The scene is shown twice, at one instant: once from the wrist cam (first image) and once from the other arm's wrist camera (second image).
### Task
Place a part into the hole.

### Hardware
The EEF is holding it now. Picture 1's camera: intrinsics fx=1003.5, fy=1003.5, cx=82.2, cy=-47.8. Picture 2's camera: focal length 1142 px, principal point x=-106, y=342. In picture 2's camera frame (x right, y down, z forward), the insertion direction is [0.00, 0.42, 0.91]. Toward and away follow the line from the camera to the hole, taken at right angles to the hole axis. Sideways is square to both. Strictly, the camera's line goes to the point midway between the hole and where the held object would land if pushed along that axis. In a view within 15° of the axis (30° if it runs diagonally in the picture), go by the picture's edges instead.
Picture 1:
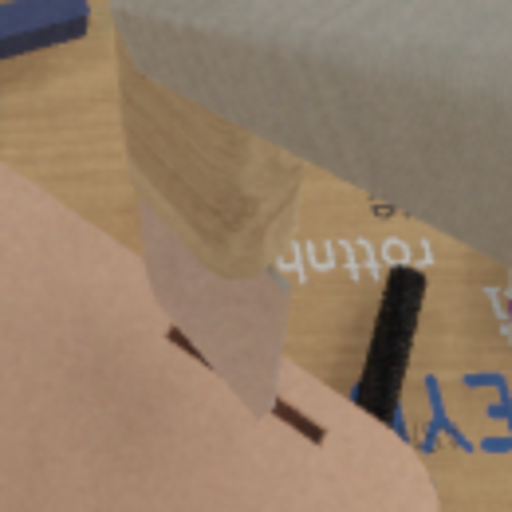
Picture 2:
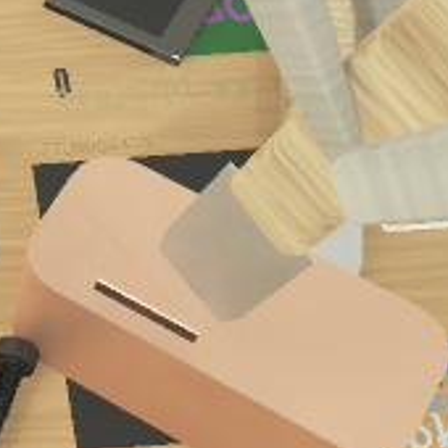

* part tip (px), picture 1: x=206, y=357
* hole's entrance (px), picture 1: x=244, y=382
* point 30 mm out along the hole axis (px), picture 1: x=287, y=321
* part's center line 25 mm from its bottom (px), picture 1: x=207, y=276
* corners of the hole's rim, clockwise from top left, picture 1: x=173, y=323, x=326, y=430, x=319, y=444, x=165, y=335
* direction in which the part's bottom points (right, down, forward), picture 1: [0.08, 0.70, 0.71]
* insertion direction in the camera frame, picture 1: [-0.07, 0.61, 0.79]
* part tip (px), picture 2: x=189, y=285
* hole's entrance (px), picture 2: x=145, y=310
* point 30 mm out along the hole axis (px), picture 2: x=171, y=250
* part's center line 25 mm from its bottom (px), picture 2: x=235, y=245
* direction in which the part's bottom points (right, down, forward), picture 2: [-0.15, 0.30, 0.94]
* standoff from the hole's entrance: 12.6 mm
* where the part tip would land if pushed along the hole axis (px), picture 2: x=178, y=309
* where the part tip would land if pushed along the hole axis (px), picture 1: x=193, y=380

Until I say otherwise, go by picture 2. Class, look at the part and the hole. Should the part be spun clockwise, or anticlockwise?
anticlockwise

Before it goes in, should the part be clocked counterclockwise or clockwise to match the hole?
counterclockwise

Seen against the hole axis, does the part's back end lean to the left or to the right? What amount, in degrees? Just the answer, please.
11 deg right

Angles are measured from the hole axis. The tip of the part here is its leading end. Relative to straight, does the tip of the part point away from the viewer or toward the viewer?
away

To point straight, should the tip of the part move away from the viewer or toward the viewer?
toward

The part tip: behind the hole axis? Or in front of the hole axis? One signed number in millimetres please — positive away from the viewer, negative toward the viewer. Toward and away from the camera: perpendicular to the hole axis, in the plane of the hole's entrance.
+3.9

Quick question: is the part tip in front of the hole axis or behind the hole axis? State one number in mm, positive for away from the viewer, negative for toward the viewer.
+3.9
